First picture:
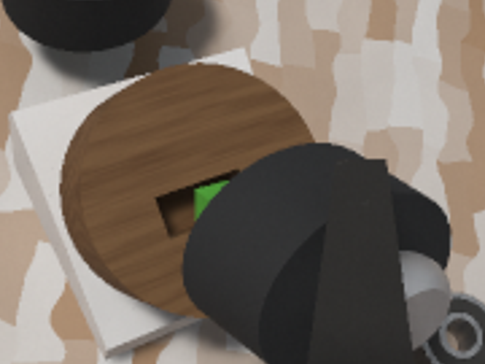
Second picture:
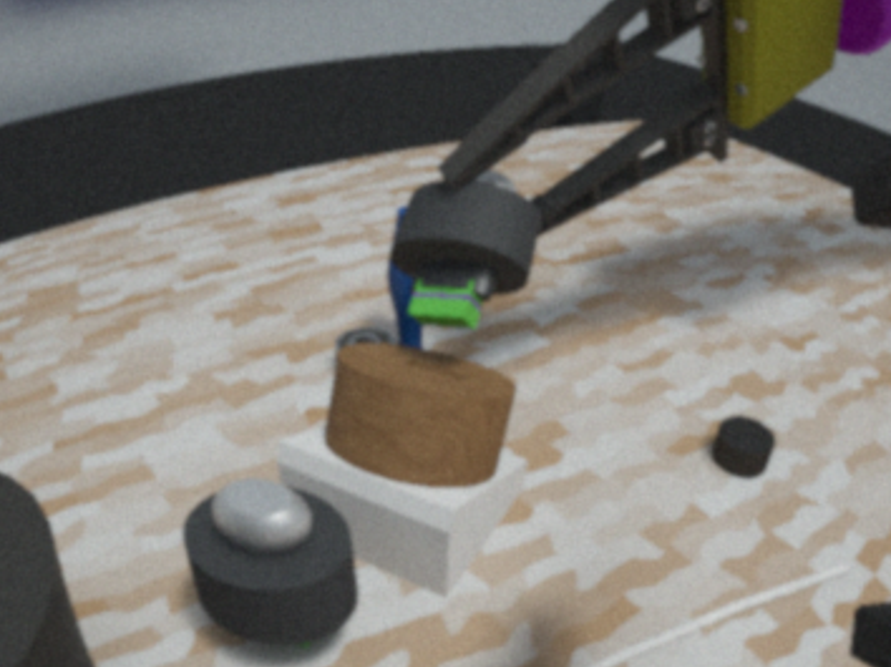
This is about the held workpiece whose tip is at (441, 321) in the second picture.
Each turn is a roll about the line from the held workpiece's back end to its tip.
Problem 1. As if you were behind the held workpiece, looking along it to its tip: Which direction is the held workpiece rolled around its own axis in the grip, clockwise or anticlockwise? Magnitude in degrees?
Clockwise, 8°
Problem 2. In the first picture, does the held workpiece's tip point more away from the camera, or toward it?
Away
